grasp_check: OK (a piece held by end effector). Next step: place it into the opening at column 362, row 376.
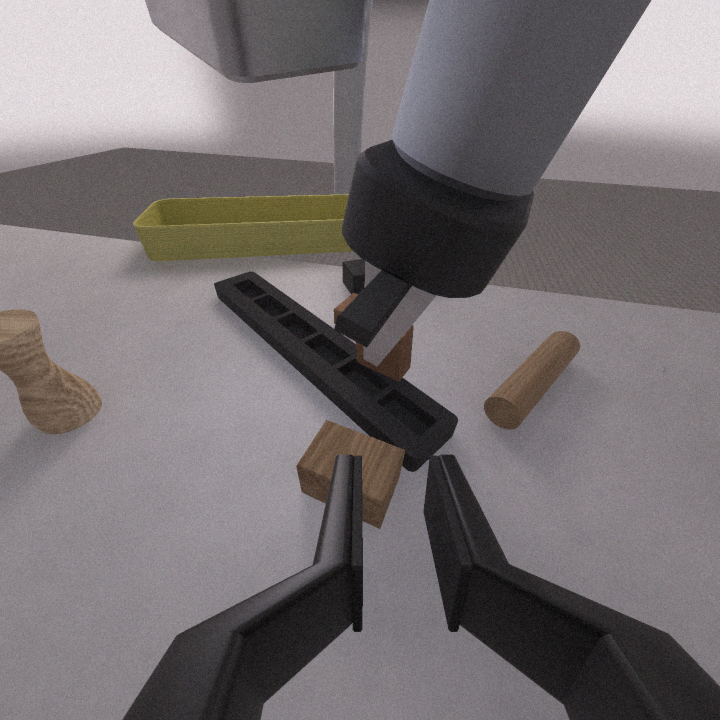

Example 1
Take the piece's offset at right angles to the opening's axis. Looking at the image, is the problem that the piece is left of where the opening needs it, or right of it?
It's right of it.
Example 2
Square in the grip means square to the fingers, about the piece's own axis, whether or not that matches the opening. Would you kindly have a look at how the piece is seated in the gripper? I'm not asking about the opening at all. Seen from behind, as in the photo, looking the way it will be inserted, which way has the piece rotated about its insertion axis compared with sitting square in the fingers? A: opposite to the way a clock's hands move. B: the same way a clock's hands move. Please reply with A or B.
B
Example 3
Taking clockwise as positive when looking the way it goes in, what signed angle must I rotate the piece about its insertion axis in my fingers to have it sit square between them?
-10°
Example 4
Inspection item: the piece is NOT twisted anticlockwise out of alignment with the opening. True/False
False
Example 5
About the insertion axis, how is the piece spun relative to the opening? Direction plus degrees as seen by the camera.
CCW 12°
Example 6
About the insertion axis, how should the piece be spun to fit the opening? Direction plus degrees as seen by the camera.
CW 12°
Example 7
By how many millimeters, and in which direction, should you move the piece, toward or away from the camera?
6.9 mm toward the camera
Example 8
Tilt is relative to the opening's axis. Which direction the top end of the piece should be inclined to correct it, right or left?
It should be inclined to the right.
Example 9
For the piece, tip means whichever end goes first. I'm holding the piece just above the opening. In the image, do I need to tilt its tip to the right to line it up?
No
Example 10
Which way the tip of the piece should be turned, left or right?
It should be turned to the left.
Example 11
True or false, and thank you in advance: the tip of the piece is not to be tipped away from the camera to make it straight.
True
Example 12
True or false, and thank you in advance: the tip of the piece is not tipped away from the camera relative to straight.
False
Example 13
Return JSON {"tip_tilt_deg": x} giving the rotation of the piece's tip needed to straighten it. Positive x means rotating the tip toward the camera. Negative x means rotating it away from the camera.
{"tip_tilt_deg": 5}
